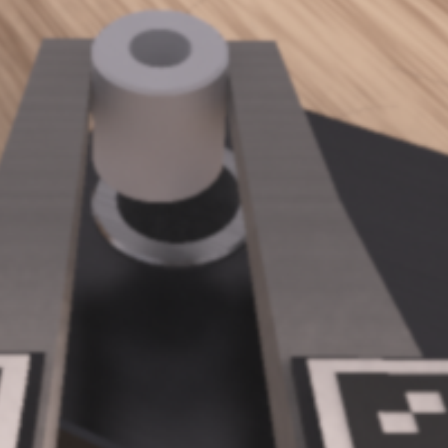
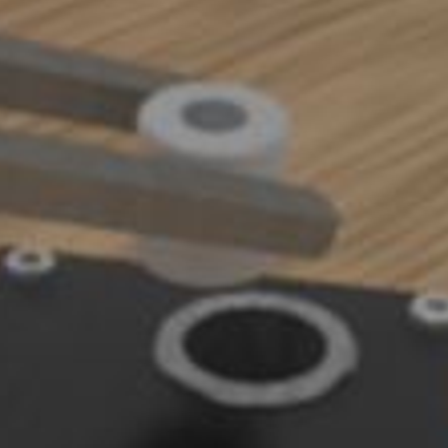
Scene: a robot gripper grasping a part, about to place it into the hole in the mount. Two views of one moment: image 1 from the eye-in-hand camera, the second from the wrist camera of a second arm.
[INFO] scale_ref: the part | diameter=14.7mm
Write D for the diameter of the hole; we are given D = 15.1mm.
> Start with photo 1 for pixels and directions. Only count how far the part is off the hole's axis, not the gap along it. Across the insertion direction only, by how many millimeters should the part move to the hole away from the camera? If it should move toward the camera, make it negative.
+4.8 mm
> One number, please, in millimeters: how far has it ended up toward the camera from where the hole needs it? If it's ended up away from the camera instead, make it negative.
+4.8 mm
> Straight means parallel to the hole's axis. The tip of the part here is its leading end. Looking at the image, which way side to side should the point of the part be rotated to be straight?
Right
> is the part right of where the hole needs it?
no
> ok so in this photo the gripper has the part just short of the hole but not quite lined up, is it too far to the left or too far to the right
too far to the left
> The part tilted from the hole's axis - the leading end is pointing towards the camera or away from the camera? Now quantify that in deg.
1° towards
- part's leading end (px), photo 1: [158, 155]
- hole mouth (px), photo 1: [178, 196]
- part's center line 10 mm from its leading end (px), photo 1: [159, 85]
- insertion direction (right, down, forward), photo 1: [0.05, 0.84, 0.54]
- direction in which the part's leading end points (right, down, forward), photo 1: [-0.01, 0.85, 0.52]
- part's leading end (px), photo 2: [205, 245]
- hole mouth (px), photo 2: [254, 344]
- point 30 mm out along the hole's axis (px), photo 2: [263, 83]
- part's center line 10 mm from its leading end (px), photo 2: [210, 161]
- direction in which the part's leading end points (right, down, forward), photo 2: [0.04, 0.83, 0.56]
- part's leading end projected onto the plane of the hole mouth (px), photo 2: [203, 340]
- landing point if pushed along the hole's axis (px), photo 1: [161, 226]
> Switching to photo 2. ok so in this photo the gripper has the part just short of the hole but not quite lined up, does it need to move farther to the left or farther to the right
farther to the right
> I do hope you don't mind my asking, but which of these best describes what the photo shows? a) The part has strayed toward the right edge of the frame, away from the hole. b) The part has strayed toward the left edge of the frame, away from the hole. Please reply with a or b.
b
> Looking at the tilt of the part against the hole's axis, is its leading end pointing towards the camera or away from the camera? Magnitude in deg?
2° away
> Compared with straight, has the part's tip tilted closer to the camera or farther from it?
Farther from the camera.
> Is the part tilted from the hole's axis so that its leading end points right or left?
left
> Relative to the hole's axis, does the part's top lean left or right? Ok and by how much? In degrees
2° right
